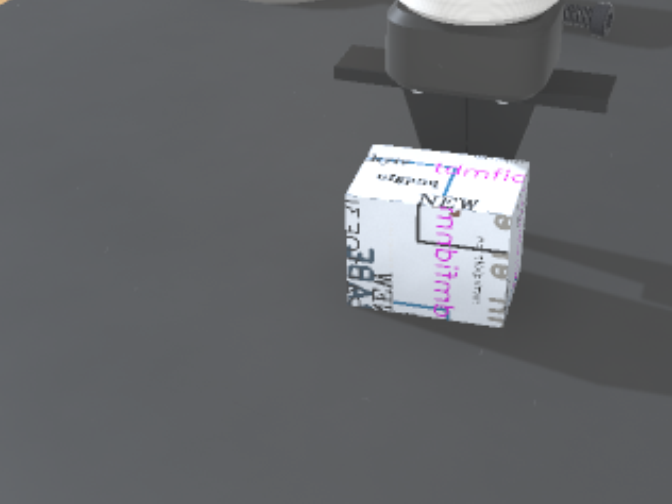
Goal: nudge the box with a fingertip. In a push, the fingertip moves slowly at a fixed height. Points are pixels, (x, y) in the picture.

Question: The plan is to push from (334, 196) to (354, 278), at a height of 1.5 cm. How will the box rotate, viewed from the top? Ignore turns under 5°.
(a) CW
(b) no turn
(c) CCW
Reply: c
